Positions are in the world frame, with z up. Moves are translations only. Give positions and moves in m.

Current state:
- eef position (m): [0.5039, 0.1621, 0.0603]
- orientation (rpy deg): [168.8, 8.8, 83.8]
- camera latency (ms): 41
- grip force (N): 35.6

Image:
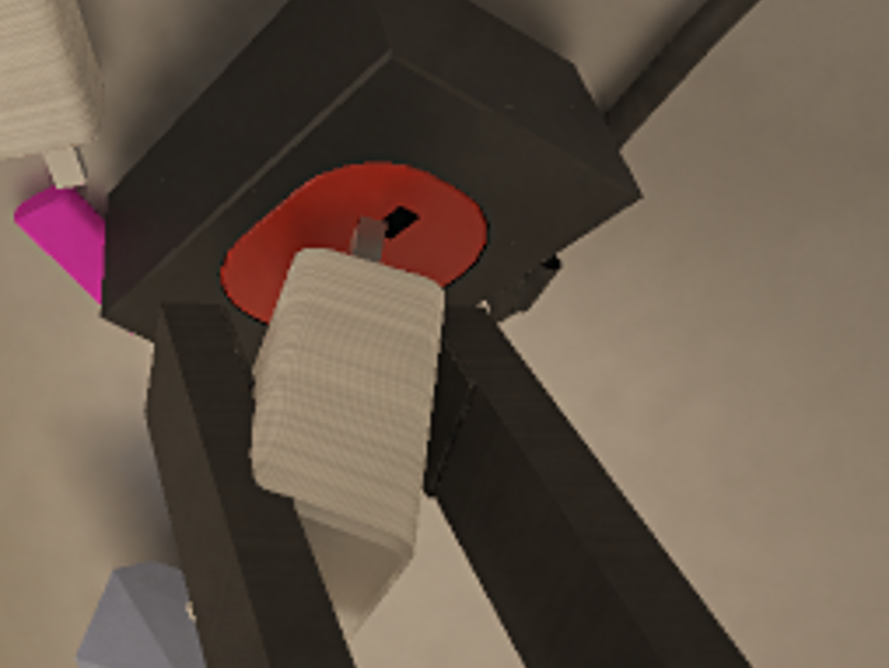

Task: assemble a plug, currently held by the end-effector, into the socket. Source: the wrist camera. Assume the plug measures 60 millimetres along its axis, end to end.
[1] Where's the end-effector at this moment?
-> [0.5039, 0.1621, 0.0603]
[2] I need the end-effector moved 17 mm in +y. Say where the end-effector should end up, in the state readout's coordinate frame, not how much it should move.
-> [0.5039, 0.1791, 0.0603]
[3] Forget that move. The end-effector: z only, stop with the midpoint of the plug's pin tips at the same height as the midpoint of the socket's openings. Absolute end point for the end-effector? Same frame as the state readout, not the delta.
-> [0.5039, 0.1621, 0.0573]
